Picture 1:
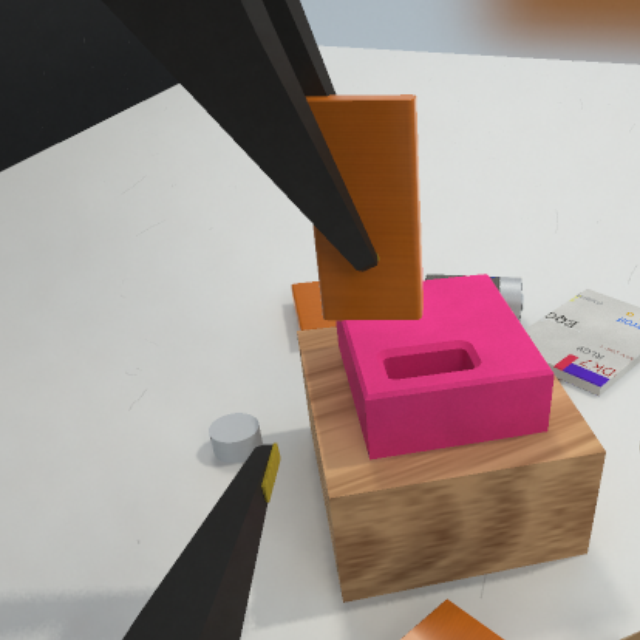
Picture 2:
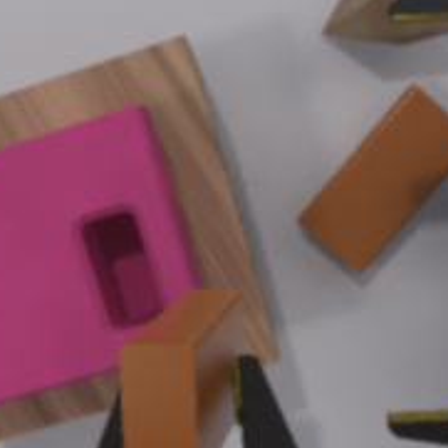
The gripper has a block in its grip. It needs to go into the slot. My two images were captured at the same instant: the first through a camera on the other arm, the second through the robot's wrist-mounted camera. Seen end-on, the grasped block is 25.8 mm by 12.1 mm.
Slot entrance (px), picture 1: (428, 359)
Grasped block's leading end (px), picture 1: (374, 312)
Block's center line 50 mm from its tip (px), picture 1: (359, 105)
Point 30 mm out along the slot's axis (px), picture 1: (427, 270)
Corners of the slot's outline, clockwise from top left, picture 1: (381, 353), (465, 342), (477, 365), (389, 376)
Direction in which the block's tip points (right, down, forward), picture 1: [0.01, 0.86, 0.51]
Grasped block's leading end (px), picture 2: (215, 349)
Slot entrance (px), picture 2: (122, 272)
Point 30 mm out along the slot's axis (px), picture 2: (103, 290)
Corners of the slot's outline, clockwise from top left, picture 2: (76, 225), (131, 208), (166, 318), (112, 334)
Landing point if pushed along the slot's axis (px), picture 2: (218, 324)
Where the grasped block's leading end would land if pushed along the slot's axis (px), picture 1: (380, 401)

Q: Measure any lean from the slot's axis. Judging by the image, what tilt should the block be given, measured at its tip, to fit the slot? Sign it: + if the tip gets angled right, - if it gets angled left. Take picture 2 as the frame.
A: -8°

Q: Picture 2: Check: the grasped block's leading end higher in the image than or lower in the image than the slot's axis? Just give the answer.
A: Lower

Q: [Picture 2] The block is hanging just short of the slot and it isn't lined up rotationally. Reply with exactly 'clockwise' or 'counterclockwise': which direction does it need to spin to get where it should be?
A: counterclockwise

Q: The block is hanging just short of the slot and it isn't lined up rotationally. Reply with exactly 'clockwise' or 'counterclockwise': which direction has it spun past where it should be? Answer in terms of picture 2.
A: clockwise

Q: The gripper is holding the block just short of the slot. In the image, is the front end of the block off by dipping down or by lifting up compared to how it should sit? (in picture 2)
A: up
